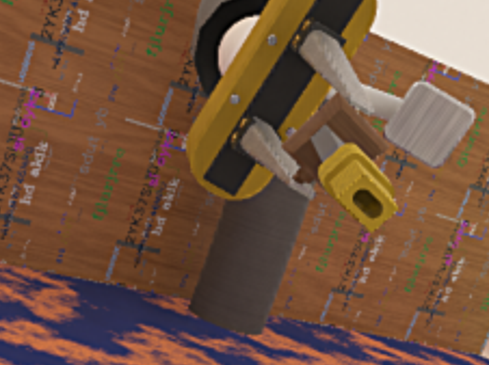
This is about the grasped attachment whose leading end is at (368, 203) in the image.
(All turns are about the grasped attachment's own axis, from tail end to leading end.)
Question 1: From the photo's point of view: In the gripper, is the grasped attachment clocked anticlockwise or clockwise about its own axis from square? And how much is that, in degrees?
Clockwise, 13°
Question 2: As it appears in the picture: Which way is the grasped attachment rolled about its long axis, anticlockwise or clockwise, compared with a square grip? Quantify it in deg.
Clockwise, 13°
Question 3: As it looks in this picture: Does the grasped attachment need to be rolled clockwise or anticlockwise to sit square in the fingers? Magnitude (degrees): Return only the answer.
Anticlockwise, 13°
